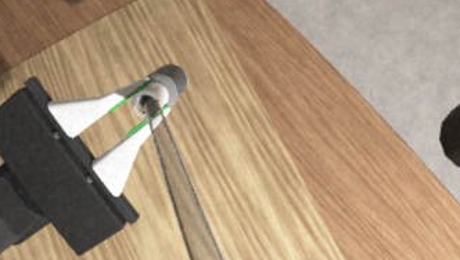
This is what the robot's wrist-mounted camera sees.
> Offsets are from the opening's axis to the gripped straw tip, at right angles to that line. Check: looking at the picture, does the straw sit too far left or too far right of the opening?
Too far right
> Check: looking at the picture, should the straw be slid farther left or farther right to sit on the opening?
Farther left
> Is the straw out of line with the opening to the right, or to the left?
right
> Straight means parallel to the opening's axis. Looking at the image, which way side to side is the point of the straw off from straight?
Left
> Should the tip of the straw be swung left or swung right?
It should be swung right.
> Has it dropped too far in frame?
No
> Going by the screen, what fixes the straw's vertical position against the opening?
Bring it lower
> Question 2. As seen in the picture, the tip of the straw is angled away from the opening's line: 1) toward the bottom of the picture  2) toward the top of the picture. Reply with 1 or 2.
2
